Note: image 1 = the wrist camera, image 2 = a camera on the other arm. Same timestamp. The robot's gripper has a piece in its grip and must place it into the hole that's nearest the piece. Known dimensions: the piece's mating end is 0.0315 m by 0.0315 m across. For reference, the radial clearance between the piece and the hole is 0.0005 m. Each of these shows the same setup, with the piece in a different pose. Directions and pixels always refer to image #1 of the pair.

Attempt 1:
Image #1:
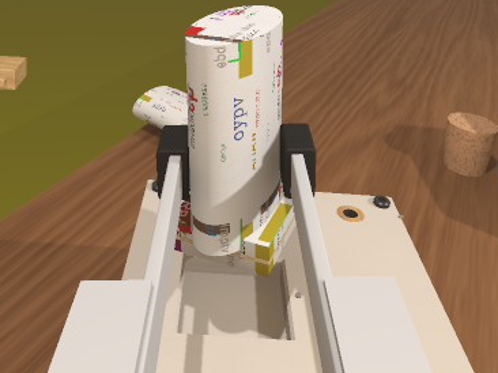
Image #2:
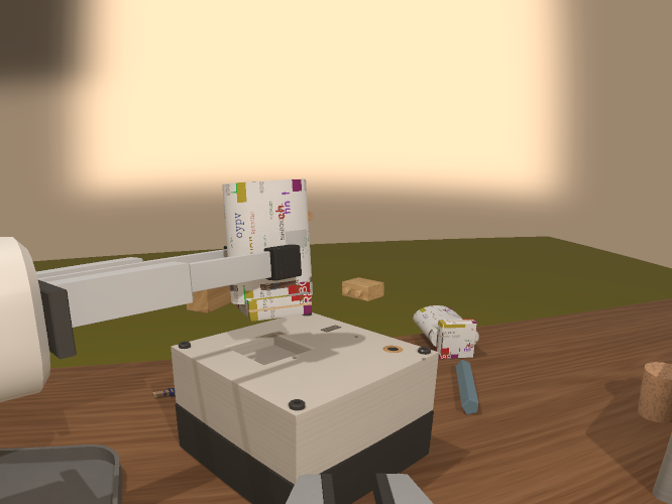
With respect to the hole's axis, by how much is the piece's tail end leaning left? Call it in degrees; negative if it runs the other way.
+5
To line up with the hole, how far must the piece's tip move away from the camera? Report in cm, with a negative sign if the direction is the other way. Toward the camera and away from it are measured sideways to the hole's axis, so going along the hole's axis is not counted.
-0.3
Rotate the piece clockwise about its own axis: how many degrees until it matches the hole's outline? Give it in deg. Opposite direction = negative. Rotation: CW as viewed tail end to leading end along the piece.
-24
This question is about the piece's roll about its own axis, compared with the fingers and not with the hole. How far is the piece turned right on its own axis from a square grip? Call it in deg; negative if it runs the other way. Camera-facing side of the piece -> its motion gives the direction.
-24
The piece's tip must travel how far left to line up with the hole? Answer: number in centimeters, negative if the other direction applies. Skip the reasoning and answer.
-0.1
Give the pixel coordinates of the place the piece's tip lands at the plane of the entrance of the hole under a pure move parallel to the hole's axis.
[233, 283]

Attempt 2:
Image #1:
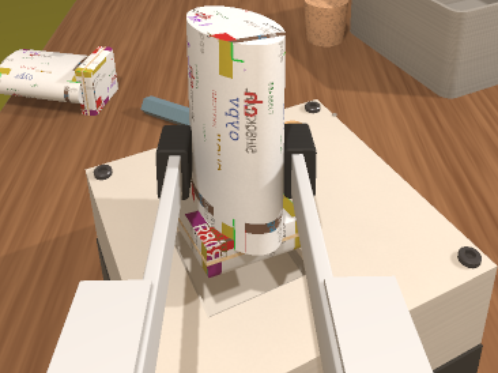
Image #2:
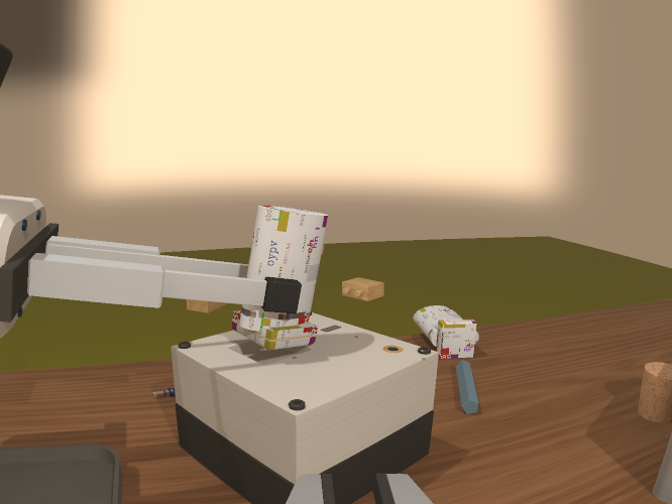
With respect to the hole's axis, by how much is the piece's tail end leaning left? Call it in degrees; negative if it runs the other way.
-2
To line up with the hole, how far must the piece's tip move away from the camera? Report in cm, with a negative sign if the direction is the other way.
-0.2
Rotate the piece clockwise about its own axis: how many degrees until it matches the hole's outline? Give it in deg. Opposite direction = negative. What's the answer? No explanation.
+1
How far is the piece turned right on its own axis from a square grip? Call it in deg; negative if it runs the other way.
+25
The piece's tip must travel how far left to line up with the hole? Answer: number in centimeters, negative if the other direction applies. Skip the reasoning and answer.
-0.1
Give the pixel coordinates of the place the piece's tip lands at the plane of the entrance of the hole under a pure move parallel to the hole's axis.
[235, 244]

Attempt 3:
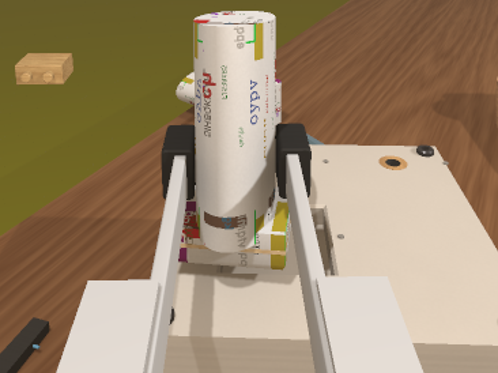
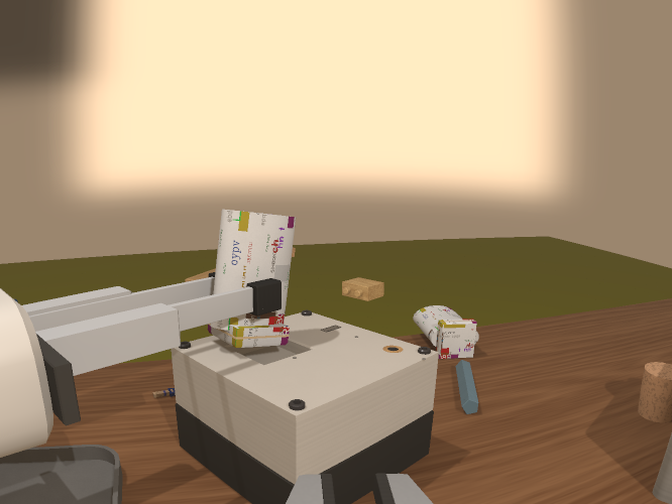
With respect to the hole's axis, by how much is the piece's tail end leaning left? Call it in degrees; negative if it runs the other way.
0
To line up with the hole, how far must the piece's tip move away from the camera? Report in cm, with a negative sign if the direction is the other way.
+0.6
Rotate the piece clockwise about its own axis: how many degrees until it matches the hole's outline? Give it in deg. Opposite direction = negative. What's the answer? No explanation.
-6
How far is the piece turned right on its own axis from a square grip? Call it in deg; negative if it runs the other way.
-9
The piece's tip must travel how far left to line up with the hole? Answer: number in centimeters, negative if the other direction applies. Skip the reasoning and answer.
-1.2
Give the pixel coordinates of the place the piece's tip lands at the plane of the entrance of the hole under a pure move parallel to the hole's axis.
[236, 247]

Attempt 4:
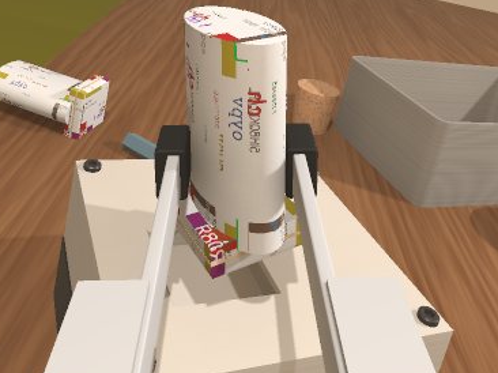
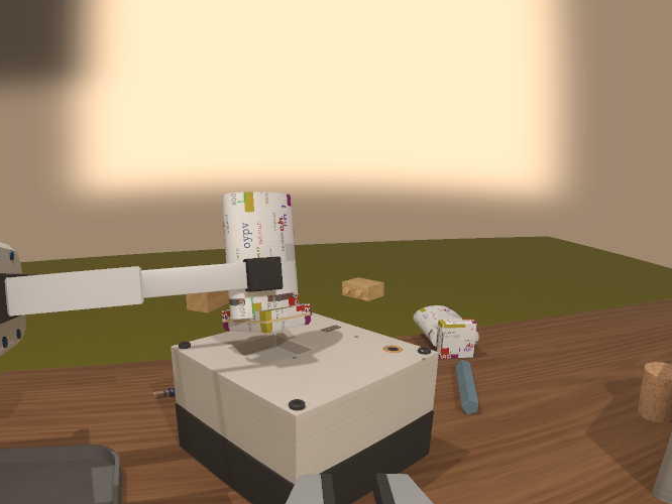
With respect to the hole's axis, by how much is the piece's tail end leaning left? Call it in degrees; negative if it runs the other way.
+12
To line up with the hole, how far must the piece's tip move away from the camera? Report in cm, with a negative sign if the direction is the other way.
+0.2
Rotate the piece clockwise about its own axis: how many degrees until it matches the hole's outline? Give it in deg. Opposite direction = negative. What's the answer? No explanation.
+7
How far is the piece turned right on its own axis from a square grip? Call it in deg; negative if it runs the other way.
+28
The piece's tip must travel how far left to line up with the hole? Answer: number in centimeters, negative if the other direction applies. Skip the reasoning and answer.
+0.6
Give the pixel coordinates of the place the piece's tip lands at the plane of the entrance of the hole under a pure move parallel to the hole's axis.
[226, 267]
